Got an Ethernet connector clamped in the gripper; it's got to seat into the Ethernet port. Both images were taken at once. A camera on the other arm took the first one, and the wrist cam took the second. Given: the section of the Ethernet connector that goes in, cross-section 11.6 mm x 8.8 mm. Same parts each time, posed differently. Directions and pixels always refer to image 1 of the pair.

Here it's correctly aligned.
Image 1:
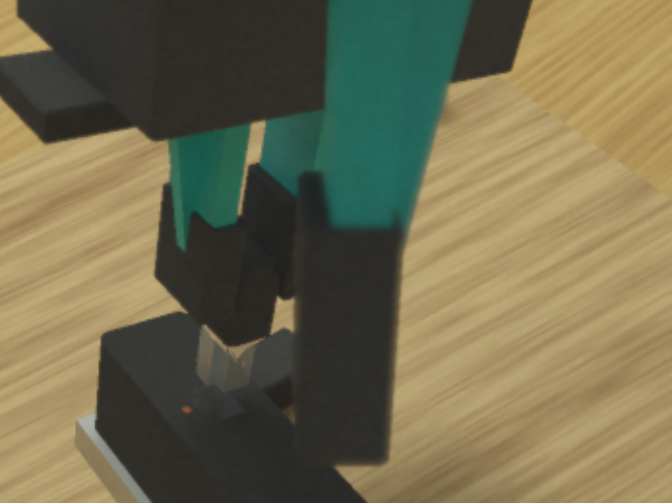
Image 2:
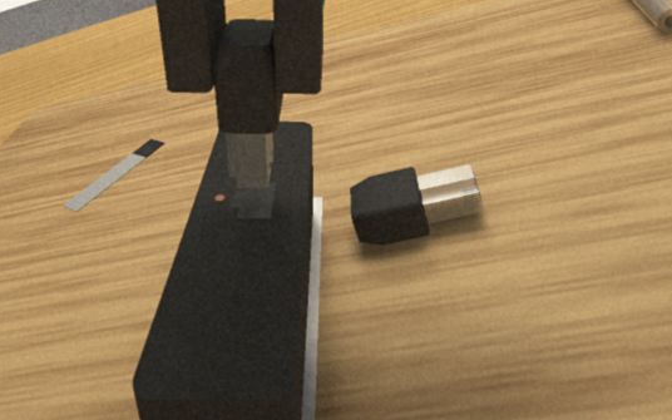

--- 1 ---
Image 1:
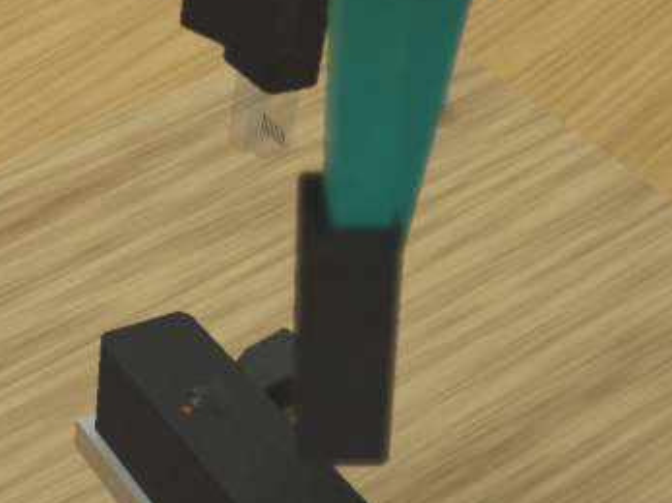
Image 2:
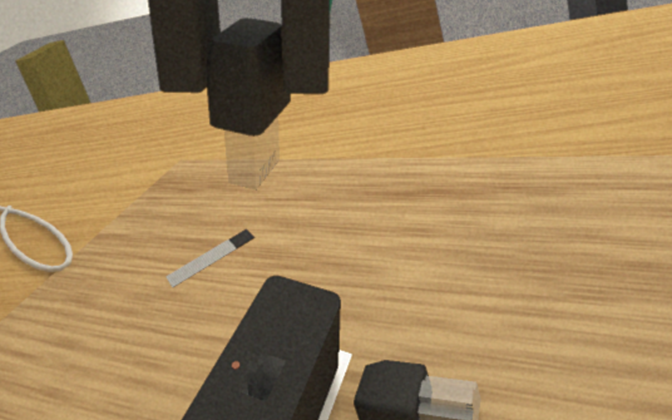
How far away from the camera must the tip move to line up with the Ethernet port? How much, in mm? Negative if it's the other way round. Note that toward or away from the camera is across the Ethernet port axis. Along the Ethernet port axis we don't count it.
-0.3
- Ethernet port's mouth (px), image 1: (218, 400)
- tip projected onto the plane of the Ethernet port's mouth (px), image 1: (218, 399)

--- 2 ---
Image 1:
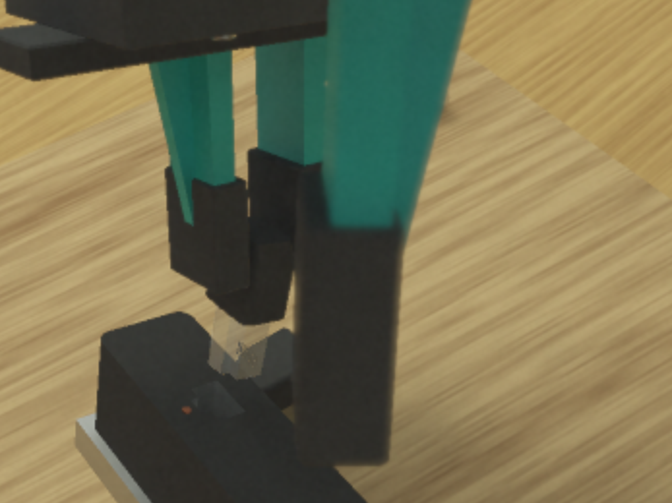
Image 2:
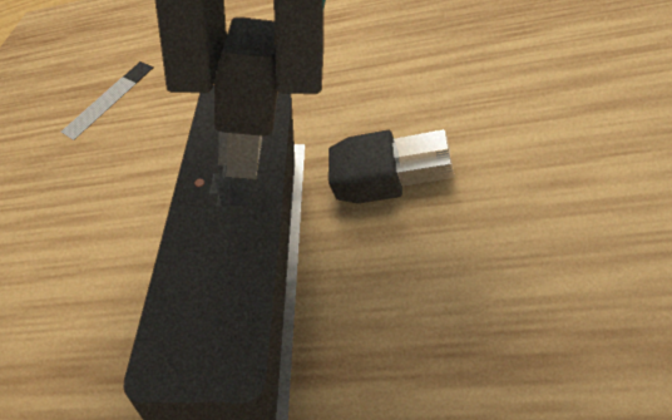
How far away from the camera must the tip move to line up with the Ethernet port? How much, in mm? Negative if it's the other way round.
-1.8
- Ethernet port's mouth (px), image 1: (218, 400)
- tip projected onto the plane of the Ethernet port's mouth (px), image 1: (228, 396)

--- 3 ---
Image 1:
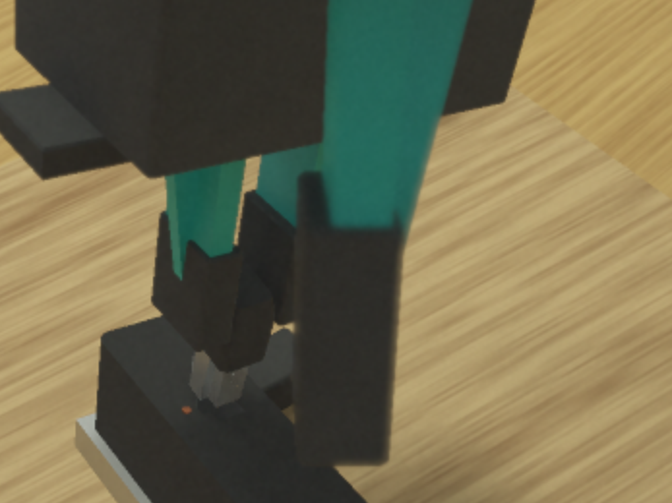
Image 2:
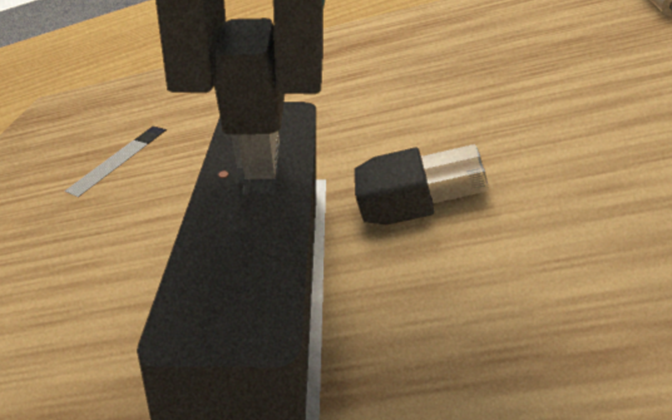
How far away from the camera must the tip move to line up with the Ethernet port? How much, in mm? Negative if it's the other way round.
-1.8
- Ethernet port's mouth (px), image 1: (218, 400)
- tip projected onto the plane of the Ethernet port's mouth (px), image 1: (213, 394)

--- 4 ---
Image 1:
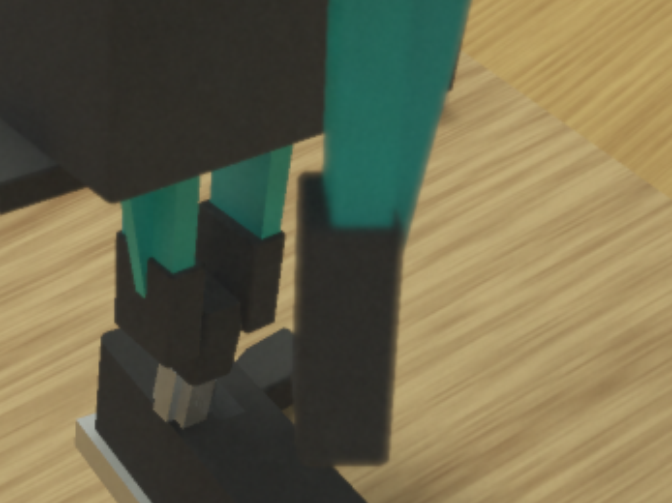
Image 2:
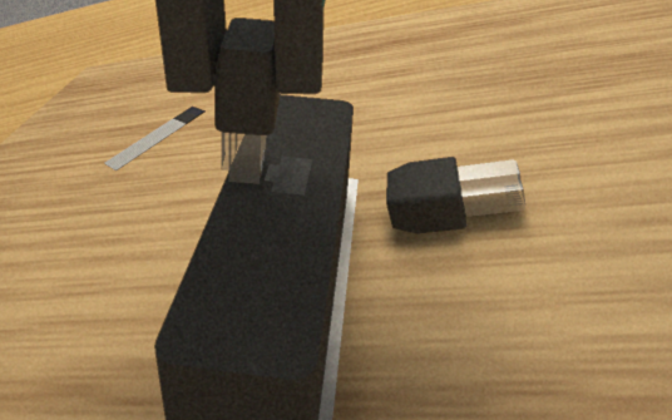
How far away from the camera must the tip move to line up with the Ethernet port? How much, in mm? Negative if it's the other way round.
5.7
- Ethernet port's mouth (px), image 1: (218, 400)
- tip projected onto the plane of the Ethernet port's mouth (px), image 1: (178, 411)
